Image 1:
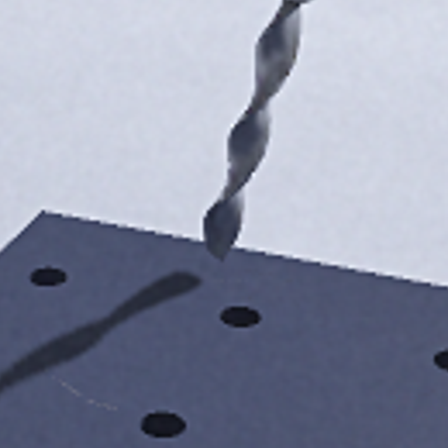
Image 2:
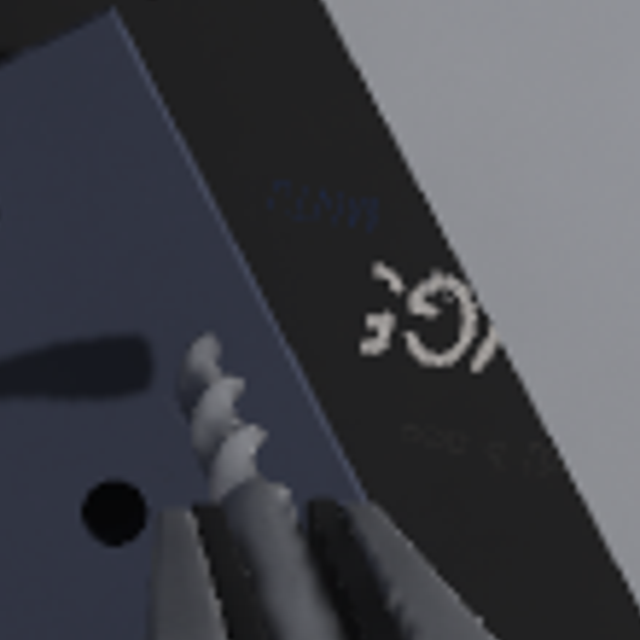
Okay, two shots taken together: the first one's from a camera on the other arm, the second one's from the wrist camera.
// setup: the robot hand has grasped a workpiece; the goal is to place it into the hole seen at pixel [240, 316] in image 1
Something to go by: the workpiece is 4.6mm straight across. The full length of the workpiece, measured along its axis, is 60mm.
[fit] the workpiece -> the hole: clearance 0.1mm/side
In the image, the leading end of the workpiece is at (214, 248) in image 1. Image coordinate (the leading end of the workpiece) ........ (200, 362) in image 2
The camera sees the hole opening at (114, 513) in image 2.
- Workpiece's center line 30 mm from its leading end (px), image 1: (285, 22)
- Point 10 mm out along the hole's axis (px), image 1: (246, 238)
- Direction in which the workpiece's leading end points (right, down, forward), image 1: [-0.12, 0.68, 0.72]
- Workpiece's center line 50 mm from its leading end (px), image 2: (293, 624)
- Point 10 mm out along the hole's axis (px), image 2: (119, 525)
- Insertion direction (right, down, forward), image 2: [0.02, 0.10, 0.99]
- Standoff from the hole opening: 2.5 mm
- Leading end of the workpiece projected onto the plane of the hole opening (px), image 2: (198, 361)
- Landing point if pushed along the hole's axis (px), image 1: (213, 266)

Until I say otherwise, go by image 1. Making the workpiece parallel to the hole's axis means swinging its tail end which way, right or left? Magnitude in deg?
Left, 11°

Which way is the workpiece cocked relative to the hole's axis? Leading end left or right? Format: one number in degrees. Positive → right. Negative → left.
-11

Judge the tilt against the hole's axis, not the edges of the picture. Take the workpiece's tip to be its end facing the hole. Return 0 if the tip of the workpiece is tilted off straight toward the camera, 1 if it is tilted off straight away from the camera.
1

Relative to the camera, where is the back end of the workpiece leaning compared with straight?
Toward the camera

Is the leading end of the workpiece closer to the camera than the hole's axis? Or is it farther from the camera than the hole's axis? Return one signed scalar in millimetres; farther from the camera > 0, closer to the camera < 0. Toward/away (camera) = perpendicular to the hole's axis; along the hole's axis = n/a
12.0

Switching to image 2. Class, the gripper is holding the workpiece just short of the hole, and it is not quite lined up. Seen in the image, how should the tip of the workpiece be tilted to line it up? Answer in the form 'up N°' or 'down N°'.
down 14°

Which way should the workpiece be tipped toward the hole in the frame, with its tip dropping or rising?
dropping
